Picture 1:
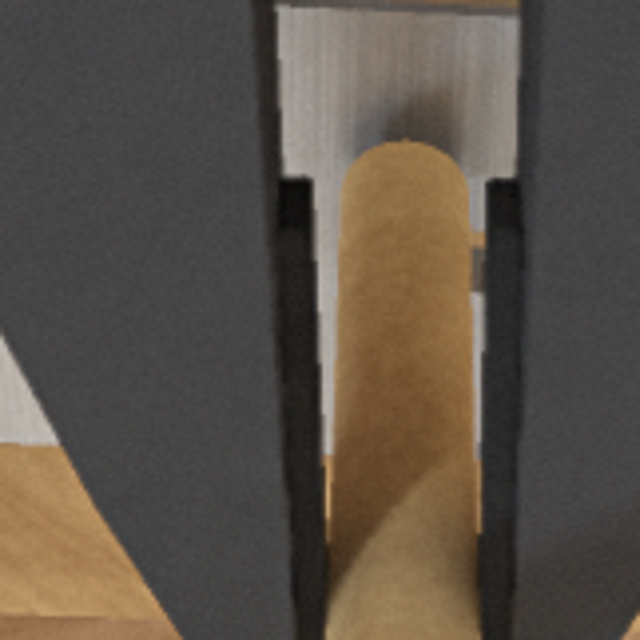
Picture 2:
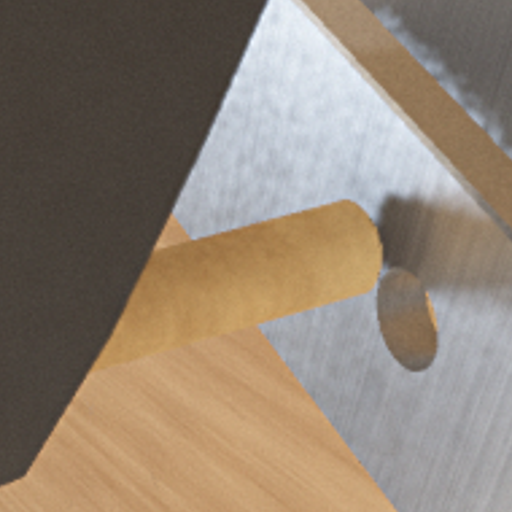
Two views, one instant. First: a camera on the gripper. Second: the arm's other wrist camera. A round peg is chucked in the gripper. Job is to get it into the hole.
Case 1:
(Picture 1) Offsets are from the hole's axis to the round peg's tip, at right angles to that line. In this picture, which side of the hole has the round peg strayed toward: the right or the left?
It has strayed toward the left.
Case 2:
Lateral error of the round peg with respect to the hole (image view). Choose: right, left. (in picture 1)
Left
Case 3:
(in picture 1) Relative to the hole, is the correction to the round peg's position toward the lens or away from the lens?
Away from the lens
